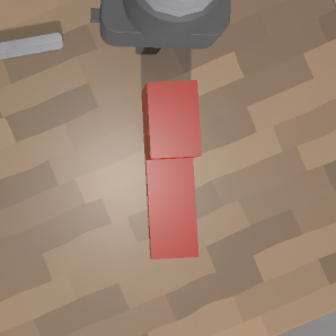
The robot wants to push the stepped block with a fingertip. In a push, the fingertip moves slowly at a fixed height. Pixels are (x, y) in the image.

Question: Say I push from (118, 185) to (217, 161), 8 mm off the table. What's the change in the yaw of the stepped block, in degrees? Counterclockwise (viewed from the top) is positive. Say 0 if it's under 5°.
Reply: 59
